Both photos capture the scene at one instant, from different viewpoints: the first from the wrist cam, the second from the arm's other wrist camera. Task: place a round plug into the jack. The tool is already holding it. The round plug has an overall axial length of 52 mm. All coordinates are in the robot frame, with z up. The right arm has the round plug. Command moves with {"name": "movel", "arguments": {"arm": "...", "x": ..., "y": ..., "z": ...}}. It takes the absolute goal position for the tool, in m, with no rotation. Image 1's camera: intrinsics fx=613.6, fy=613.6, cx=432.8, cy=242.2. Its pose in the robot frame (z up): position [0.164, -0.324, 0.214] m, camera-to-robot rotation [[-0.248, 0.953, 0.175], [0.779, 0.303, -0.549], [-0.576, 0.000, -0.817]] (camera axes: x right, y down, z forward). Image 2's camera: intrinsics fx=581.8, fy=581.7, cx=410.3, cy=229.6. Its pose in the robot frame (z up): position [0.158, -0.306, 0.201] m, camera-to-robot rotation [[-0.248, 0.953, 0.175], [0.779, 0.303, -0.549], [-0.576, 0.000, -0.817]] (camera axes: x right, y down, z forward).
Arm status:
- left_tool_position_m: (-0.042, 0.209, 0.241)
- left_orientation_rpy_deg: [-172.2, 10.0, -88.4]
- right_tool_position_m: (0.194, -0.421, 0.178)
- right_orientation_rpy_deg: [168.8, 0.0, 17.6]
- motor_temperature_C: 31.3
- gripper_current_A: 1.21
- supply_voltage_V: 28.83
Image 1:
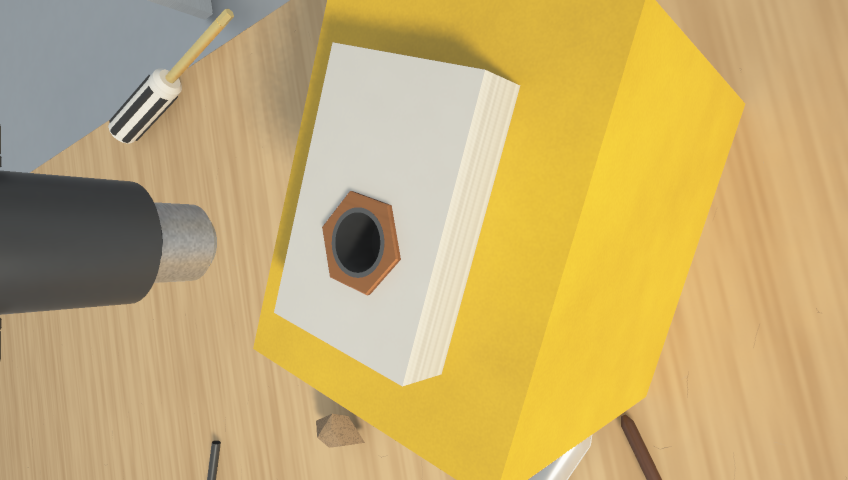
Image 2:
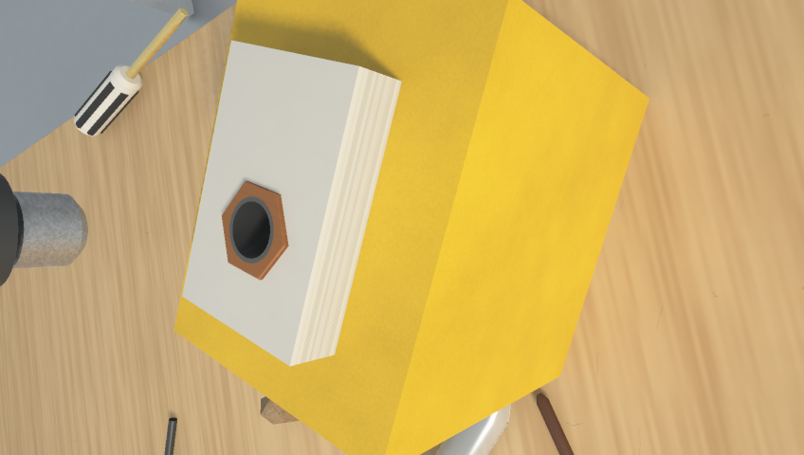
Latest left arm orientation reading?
[-172.2, 10.0, -88.4]

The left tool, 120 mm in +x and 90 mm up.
{"name": "movel", "arguments": {"arm": "left", "x": 0.078, "y": 0.209, "z": 0.331}}
